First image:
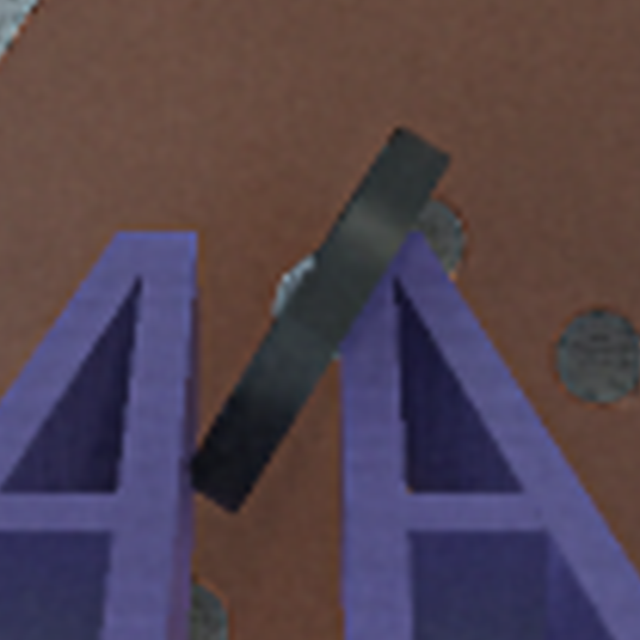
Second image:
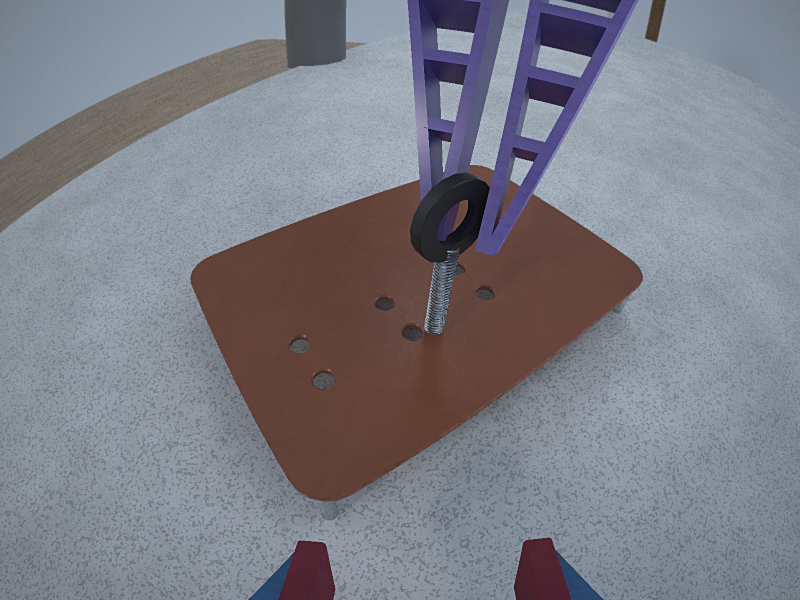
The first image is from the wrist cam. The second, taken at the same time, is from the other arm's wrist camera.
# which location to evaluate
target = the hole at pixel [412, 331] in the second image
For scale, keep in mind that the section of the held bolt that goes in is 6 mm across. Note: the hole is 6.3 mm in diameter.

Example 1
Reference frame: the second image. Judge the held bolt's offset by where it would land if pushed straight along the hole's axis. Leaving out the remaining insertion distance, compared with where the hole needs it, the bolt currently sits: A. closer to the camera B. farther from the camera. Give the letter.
B
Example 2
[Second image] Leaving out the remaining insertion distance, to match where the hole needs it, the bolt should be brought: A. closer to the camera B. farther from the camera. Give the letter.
A
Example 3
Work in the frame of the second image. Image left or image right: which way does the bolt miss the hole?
Image right
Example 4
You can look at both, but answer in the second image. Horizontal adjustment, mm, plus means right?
-6.1 mm
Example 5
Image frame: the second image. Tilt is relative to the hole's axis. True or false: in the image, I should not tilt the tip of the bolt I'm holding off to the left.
True
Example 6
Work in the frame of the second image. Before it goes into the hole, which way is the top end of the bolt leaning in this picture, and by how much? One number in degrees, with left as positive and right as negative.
-2°
